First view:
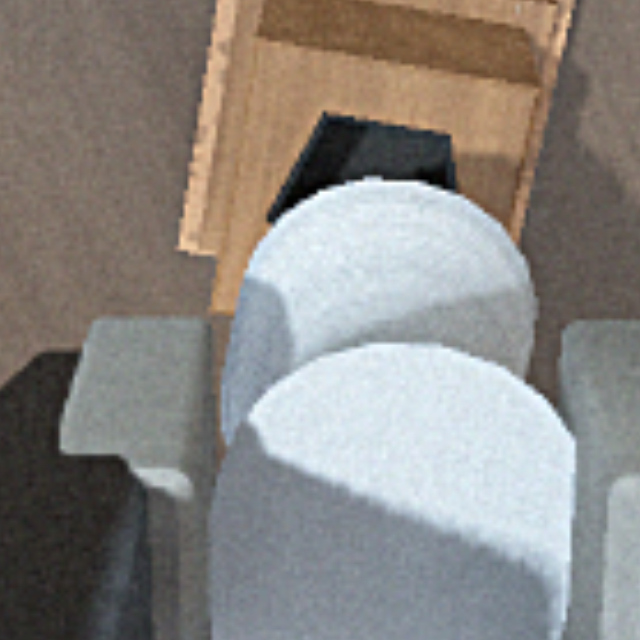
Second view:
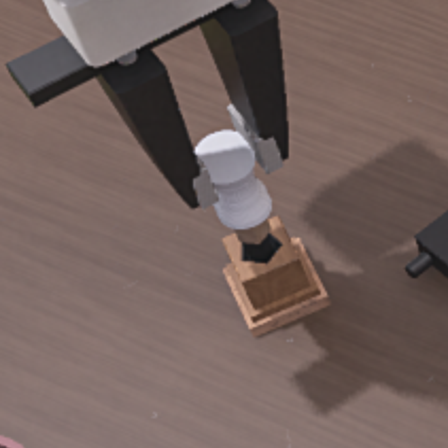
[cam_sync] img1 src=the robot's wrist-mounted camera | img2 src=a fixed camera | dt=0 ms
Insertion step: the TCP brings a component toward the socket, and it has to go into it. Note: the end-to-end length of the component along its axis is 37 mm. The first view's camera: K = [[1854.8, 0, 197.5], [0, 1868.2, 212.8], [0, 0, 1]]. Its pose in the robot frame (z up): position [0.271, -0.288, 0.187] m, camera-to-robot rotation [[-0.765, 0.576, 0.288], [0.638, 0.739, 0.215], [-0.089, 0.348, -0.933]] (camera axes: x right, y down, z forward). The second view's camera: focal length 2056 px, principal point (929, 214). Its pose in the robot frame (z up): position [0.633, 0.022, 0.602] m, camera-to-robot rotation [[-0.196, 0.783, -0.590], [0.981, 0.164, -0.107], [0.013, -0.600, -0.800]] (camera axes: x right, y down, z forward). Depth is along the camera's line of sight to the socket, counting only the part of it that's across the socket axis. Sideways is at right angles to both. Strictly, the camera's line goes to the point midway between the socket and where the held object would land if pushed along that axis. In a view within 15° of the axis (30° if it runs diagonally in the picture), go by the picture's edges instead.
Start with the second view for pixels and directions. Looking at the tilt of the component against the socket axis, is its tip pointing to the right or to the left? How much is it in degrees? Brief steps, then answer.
Tip at (253, 232)
30 mm back along its center line: (230, 171)
If it were straight, that would be at (229, 173)
The difference has a component of 2.0 px to the right
At about 3.46 px/mm, that's 2.0 / 3.46 = 0.6 mm
Its back end leans asin(0.6 / 30) = 1° that way, so its tip points to the left
Answer: Left, 1 degree
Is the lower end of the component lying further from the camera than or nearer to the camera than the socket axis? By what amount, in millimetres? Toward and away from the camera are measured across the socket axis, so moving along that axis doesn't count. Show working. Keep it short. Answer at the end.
The second view: tip at (253, 232), socket at (260, 247)
The first view: tip at (369, 266), socket at (370, 205)
Let g be the gap along the axis, d the offset away from the second view's camera, and s the offset to the right in the second view
s ≈ 0.1 mm
In the second view it looks 5.2 mm out along the axis: 0.63 g + 0.77 d = 5.2
In the first view it looks 3.8 mm out along the axis: 0.34 g - 0.92 d + 0.2 s = 3.8
Solving: g = 9.1 mm, d = -0.7 mm
Answer: Nearer, 0.7 mm
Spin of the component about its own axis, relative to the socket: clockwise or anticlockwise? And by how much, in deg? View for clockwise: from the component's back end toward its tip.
Clockwise, 1 degree
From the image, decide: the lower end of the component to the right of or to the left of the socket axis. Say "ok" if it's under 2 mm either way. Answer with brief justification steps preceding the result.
Tip at (253, 232), socket at (260, 247)
Gap along the axis ≈ 9.0 mm
Pushed straight in, it lands at (261, 249)
Its miss has a component of 0.3 px to the right
Scale that way ≈ 3.3 px/mm
Offset = 0.3 / 3.3 = 0.1 mm
Answer: ok
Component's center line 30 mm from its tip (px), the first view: (383, 495)
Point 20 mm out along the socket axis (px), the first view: (370, 327)
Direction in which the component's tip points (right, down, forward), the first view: [0.07, -0.33, 0.94]
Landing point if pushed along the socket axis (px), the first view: (370, 215)
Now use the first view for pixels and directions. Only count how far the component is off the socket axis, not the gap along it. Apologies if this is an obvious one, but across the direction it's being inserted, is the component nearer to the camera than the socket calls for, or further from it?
further
